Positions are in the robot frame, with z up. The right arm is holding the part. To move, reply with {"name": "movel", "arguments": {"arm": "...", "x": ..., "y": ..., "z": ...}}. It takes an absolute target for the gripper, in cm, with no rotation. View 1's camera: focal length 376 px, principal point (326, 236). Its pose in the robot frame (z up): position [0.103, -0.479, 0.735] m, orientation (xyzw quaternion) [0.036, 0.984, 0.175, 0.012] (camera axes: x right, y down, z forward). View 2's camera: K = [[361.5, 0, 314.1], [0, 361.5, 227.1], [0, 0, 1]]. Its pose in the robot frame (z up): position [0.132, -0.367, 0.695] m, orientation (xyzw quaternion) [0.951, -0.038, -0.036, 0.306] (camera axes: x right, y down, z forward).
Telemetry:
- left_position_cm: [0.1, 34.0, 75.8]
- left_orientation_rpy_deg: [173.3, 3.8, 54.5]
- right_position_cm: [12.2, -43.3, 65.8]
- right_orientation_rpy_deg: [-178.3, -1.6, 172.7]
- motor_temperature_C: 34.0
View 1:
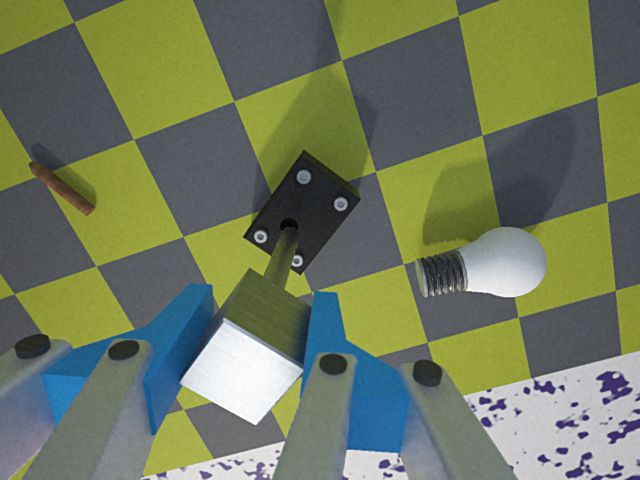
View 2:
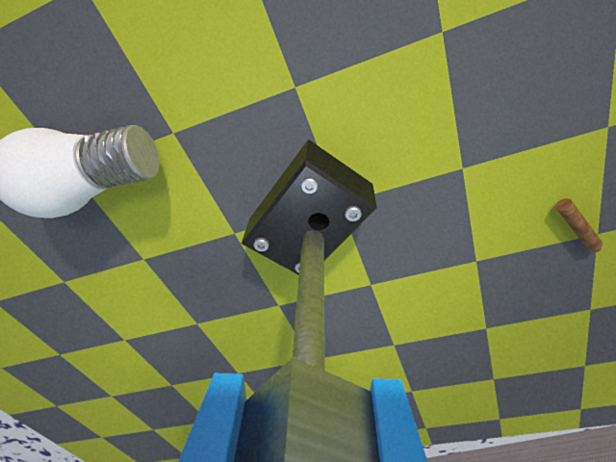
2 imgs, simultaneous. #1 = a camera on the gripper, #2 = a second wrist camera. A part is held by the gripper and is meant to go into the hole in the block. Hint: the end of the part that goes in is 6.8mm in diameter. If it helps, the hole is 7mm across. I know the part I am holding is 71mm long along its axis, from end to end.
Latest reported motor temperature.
34.0 C

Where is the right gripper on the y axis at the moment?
-43.3 cm

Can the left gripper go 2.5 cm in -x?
{"name": "movel", "arguments": {"arm": "left", "x": -2.4, "y": 34.0, "z": 75.8}}
